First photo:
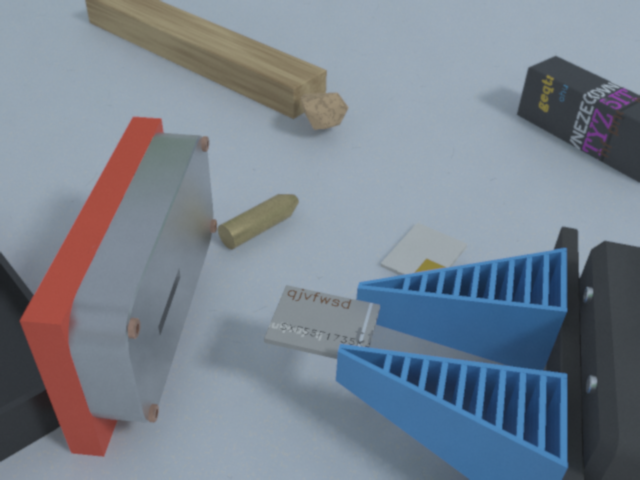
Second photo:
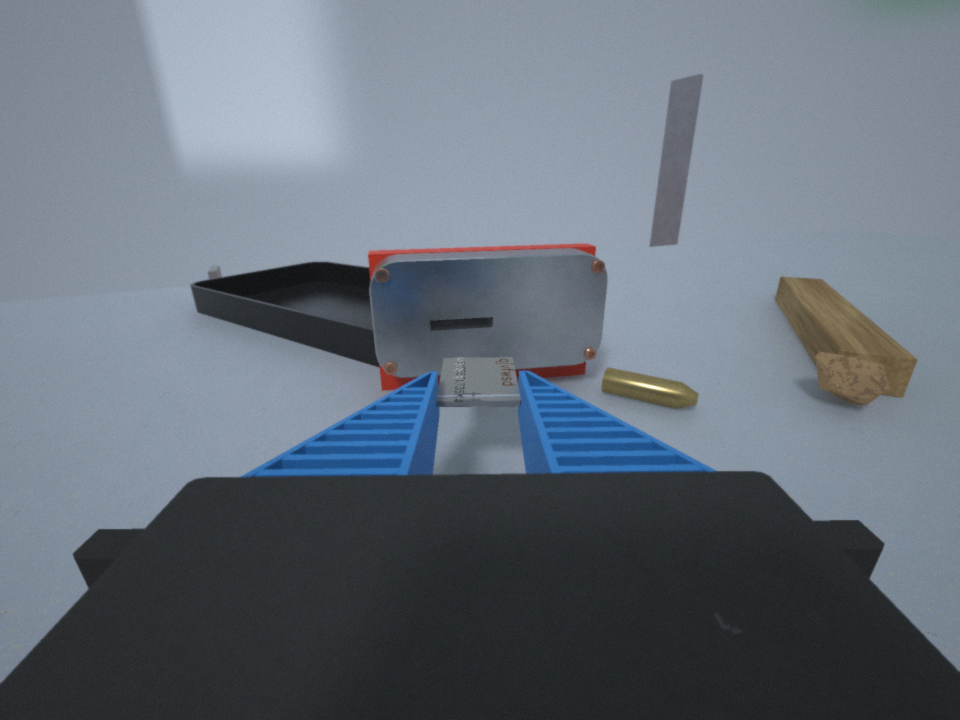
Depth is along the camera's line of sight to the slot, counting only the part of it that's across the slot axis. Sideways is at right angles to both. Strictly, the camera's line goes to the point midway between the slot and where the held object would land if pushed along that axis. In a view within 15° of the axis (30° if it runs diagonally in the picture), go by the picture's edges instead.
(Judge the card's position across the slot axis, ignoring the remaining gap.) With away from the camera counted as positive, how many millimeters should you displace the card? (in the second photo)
-3.1 mm
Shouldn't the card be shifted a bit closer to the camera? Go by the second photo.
Yes
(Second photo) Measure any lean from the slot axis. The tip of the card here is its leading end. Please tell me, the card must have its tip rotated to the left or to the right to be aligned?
To the left.
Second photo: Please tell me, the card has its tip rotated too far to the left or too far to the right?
Too far to the right.
